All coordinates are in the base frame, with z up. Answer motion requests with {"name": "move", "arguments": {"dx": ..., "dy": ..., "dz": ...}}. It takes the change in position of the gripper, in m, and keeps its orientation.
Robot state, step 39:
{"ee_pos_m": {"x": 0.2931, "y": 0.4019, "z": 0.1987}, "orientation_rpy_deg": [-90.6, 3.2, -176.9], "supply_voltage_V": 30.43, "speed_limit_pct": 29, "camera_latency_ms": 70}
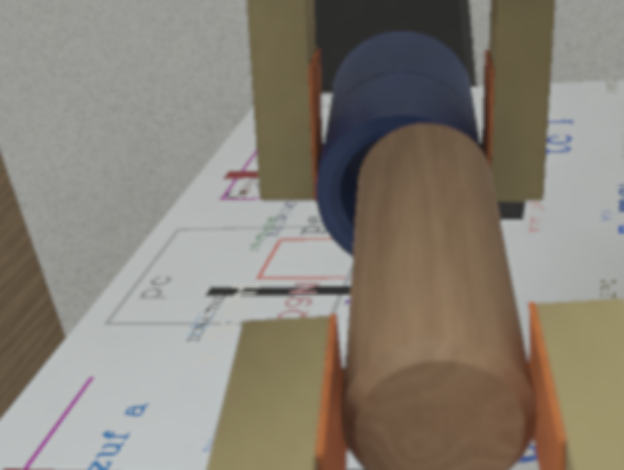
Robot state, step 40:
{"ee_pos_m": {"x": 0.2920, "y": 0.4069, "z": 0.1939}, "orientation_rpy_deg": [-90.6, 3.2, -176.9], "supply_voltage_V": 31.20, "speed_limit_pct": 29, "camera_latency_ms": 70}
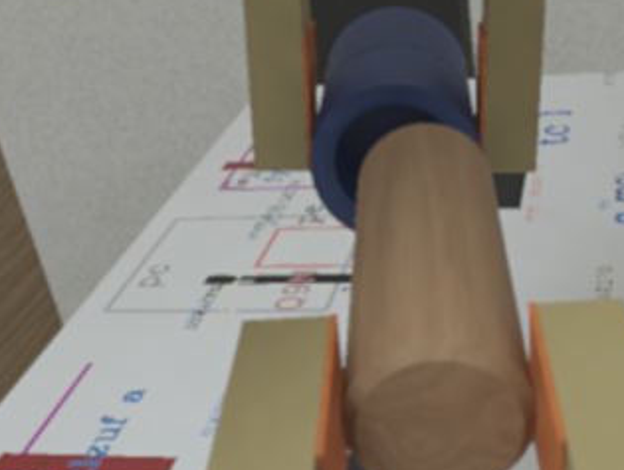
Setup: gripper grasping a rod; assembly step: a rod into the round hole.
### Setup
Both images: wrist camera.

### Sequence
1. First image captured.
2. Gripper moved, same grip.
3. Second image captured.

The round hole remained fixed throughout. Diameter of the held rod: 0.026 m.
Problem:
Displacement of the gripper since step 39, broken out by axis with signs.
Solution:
{"x": -0.0011, "y": 0.0050, "z": -0.0048}

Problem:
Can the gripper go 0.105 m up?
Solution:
{"name": "move", "arguments": {"dx": 0.0000, "dy": 0.0000, "dz": 0.1050}}
